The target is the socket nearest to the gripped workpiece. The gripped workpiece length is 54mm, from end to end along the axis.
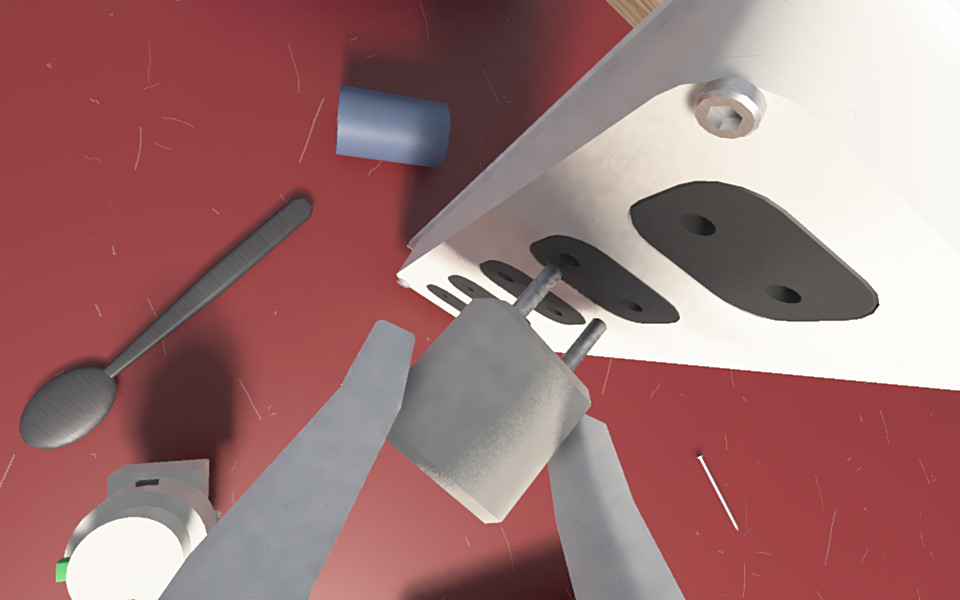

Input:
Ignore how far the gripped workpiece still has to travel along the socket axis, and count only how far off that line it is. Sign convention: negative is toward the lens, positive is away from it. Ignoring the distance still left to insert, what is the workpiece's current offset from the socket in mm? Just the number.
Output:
6.3

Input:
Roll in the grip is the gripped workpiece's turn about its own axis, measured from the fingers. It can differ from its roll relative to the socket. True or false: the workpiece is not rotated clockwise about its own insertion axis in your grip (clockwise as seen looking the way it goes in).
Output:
False

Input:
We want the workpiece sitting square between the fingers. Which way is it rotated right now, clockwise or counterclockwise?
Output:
Right now it's rotated clockwise, by 10°.

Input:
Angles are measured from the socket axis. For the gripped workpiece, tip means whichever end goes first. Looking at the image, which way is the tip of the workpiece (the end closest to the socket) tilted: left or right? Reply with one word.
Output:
right

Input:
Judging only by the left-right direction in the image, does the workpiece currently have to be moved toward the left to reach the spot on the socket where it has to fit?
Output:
No

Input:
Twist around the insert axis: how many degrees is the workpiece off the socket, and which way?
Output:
10°, clockwise

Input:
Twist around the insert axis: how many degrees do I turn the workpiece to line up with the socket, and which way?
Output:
10°, counterclockwise

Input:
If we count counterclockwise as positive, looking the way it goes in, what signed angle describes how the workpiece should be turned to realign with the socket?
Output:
10°

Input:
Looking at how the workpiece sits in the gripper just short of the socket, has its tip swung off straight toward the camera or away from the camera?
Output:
Its tip has swung 4° away from the camera.

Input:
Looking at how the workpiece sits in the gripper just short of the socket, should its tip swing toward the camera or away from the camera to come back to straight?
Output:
Its tip should swing 4° toward the camera.

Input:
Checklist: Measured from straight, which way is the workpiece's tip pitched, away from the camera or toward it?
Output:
The tip is pitched 4° away from the camera.
